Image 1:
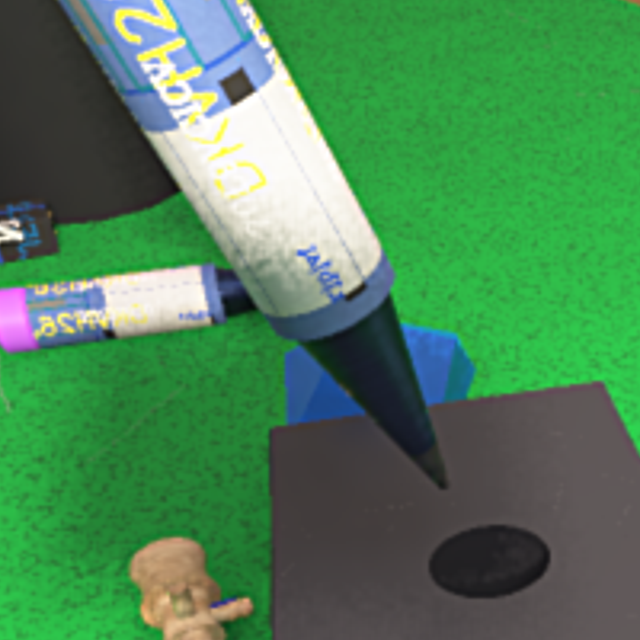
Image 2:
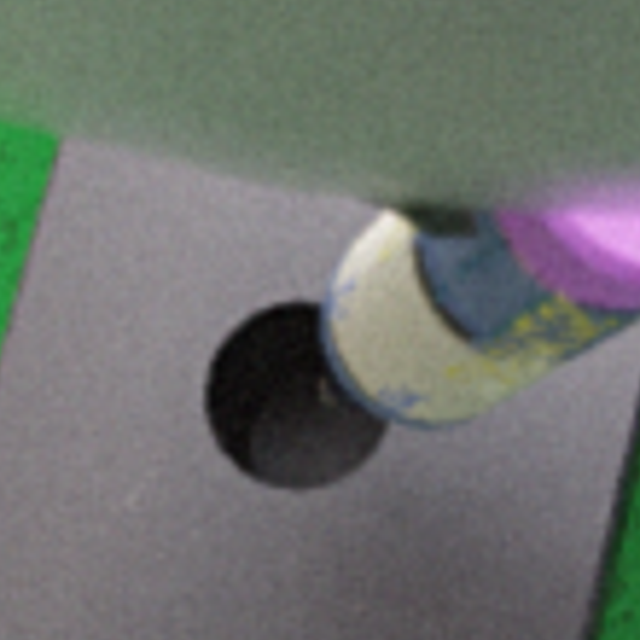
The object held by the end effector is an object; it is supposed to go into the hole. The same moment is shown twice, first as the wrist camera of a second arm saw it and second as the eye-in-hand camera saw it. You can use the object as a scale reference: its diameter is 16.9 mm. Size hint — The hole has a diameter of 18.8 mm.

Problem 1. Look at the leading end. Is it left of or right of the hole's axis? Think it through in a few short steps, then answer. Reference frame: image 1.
Leading end at (444, 486), hole at (489, 560)
Gap along the axis ≈ 13.9 mm
Pushed straight in, it lands at (455, 560)
Its miss has a component of 34.3 px left
Scale that way ≈ 6.57 px/mm
Offset = 34.3 / 6.57 = 5.2 mm
Final answer: left
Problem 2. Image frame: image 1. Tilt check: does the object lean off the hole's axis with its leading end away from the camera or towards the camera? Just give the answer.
away
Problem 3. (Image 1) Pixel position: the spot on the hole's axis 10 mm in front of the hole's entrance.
(483, 507)
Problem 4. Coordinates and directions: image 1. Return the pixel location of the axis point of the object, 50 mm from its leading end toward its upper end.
(270, 192)
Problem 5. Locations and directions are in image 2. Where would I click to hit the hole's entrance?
(299, 394)
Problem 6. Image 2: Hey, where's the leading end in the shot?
(331, 396)
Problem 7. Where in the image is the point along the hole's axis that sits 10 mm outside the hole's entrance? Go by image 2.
(286, 376)
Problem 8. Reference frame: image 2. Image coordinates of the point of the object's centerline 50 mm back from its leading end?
(477, 285)
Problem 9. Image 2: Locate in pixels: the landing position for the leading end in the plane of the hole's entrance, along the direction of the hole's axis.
(346, 420)
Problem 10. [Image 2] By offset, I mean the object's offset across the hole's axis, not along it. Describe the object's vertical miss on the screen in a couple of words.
Too far down
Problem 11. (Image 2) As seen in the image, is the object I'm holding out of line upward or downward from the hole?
downward
